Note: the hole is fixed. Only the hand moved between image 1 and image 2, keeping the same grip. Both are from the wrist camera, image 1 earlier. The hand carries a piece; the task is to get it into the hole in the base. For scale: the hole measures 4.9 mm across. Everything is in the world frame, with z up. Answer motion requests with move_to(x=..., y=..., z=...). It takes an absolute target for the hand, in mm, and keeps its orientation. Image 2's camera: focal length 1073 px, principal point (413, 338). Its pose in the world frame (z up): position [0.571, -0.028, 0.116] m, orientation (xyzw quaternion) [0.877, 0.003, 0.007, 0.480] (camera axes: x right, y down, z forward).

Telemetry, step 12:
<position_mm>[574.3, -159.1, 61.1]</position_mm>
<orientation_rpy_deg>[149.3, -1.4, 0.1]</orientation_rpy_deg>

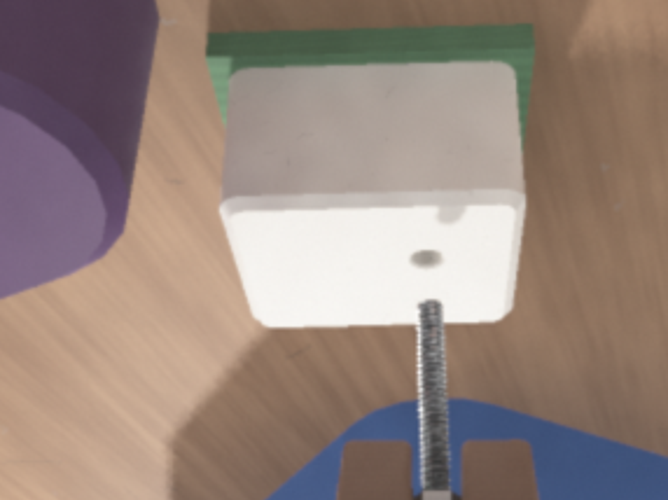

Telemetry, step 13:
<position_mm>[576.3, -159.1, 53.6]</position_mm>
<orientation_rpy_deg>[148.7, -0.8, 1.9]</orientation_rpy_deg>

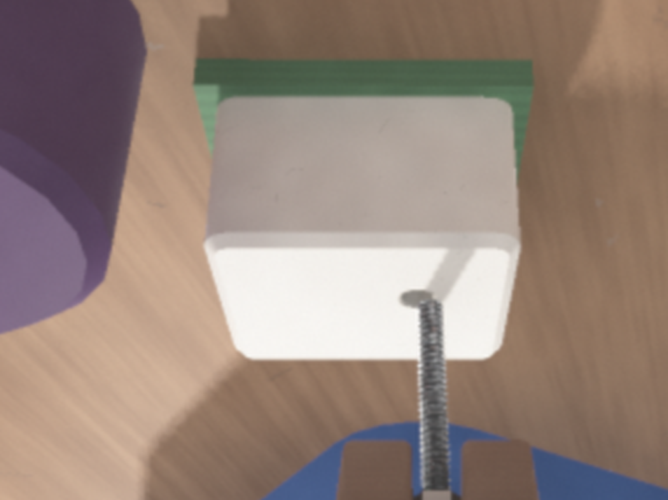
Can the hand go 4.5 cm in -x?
move_to(x=531.3, y=-159.1, z=53.6)
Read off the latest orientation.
[148.7, -0.8, 1.9]
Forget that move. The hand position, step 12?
[574.3, -159.1, 61.1]
